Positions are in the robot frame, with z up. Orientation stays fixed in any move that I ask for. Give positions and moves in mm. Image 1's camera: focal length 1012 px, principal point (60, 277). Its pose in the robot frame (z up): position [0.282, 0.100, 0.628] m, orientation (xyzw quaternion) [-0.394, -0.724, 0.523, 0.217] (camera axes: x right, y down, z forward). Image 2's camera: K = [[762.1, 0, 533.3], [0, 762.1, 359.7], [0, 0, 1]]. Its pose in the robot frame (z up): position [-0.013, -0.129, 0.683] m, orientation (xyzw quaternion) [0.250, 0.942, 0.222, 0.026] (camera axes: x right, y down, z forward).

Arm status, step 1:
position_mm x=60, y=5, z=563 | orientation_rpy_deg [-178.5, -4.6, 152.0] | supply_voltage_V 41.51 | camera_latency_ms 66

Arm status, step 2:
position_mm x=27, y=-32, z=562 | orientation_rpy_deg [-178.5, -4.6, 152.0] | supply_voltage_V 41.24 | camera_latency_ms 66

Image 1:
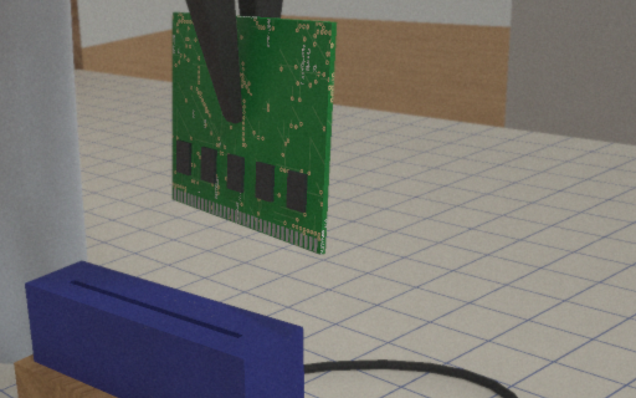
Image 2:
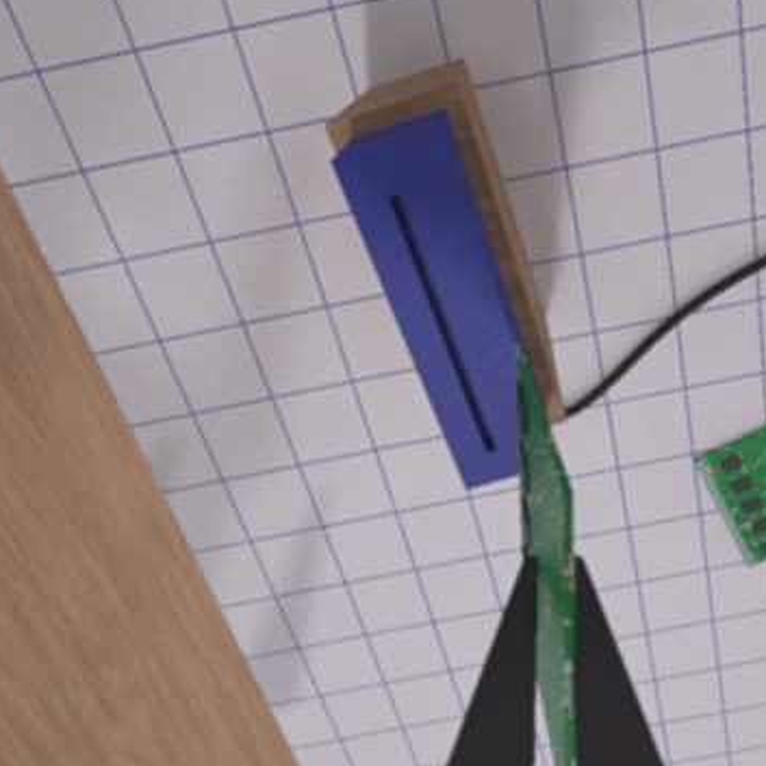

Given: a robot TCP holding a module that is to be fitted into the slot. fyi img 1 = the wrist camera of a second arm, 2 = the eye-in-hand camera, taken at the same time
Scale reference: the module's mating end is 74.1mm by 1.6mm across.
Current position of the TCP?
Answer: x=27, y=-32, z=562
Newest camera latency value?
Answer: 66 ms
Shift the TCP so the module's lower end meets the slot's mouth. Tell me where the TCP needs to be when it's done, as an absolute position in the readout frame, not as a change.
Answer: x=30, y=-64, z=532
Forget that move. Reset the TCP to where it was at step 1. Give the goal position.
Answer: x=60, y=5, z=563
